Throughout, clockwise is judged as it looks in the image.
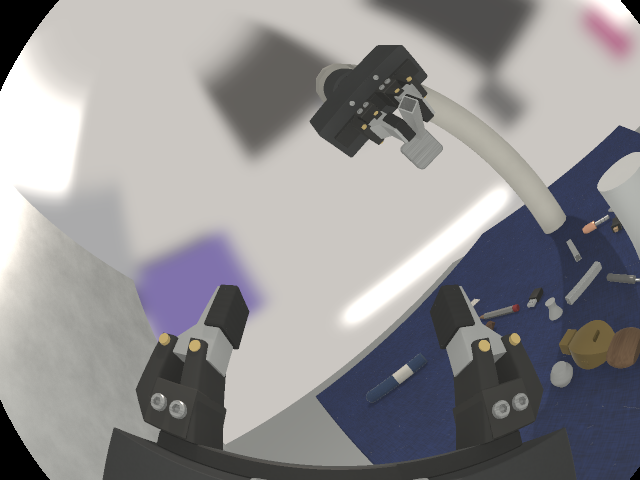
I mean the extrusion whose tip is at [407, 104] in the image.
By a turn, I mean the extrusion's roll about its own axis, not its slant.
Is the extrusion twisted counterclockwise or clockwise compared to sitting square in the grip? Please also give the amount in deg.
19 degrees counterclockwise

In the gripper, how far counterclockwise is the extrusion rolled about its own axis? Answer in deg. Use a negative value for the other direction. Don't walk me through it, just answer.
19
